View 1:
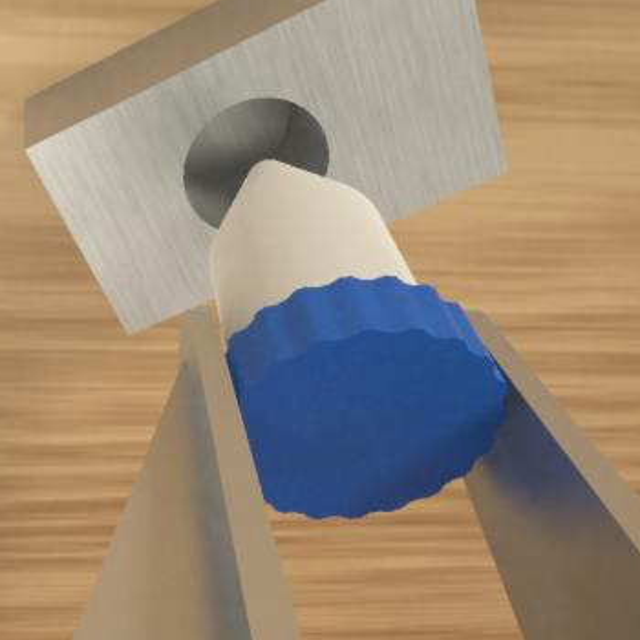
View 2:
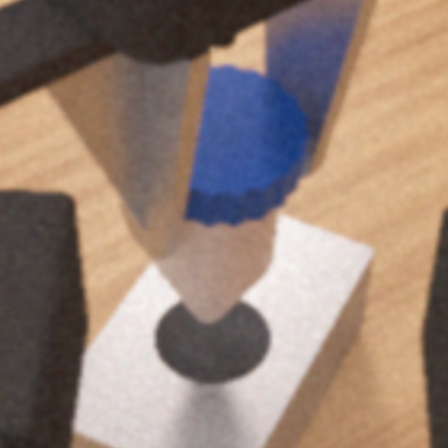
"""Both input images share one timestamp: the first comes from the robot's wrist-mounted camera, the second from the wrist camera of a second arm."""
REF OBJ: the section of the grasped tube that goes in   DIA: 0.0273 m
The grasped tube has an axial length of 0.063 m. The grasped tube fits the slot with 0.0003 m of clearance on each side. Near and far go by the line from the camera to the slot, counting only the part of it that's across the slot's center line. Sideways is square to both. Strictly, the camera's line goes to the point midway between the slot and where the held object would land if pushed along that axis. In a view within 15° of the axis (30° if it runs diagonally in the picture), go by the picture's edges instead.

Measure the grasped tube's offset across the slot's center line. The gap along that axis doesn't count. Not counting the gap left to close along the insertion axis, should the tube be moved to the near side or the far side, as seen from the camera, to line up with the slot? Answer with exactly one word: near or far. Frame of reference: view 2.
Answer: near
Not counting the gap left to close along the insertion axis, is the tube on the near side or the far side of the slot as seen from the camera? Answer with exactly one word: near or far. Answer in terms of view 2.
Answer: far
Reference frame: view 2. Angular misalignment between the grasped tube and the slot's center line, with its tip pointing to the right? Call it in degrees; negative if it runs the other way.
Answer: -2
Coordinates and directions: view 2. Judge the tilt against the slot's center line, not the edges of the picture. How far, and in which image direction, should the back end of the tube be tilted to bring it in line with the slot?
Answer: 2° to the left
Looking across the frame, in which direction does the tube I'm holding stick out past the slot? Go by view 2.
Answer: To the left.
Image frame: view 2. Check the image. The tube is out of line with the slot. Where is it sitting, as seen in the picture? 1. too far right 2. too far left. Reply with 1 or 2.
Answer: 2
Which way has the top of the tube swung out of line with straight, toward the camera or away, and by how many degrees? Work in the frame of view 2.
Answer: Toward the camera, 7°
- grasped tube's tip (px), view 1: (266, 176)
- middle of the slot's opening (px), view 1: (255, 169)
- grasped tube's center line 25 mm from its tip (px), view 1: (296, 256)
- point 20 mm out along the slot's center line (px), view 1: (284, 215)
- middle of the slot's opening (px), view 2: (212, 336)
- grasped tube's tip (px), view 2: (207, 310)
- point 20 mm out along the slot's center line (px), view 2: (214, 279)
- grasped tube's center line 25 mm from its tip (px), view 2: (212, 244)
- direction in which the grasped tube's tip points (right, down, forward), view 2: [-0.07, 0.62, 0.78]
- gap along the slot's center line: 7.8 mm
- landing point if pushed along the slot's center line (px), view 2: (207, 332)
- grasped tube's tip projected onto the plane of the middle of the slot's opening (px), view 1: (256, 160)
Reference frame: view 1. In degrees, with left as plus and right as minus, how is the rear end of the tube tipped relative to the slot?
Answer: +6°
